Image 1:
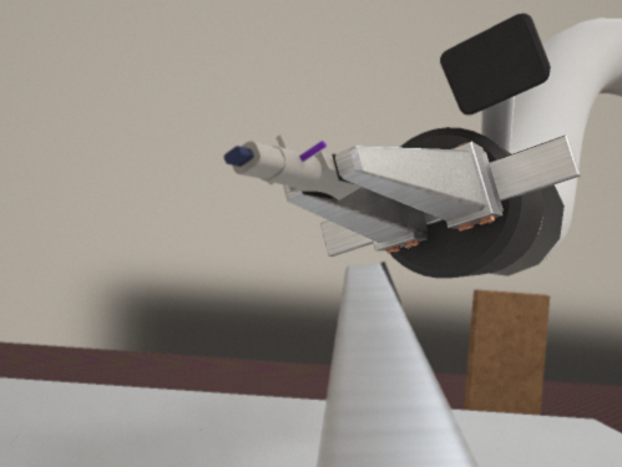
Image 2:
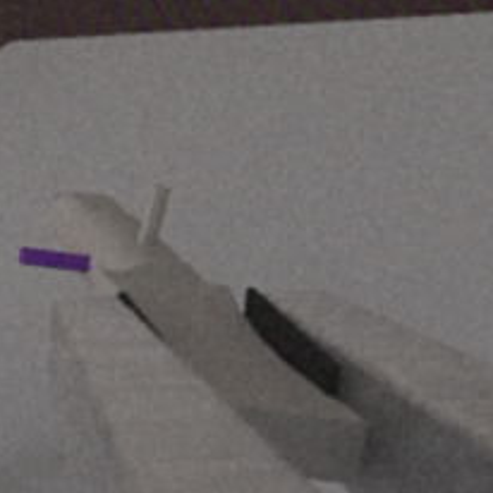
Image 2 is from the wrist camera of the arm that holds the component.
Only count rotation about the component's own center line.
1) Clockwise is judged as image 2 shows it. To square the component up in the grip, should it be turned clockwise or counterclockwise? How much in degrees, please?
Counterclockwise, 10°
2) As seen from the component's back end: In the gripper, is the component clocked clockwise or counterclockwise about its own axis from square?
Clockwise
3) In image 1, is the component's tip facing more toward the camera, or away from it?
Toward
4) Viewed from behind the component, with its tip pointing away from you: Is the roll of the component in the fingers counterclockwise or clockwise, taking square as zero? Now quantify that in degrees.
Clockwise, 10°
